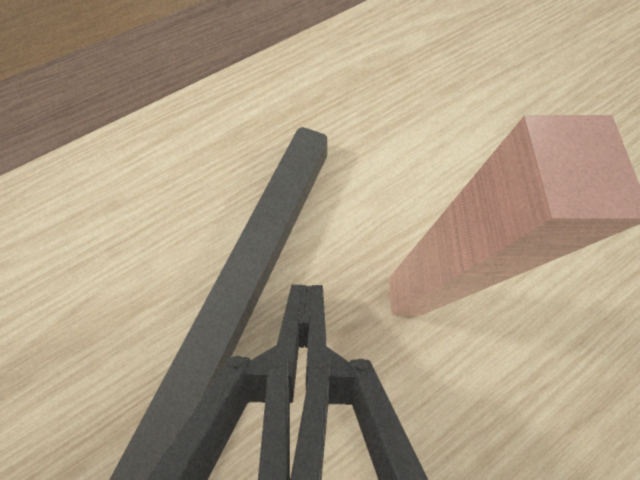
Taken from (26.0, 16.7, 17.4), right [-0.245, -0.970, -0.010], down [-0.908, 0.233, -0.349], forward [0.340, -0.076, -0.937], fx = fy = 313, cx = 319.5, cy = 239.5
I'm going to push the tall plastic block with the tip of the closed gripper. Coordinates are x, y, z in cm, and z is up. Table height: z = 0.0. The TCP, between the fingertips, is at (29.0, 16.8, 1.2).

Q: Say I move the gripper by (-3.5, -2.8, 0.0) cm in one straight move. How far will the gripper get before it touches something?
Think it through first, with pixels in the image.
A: Path of the gripper's tip: (307, 297) to (380, 352)
Height above the table: 1.2 cm to 1.2 cm
Nothing is in the way.
Answer: All the way
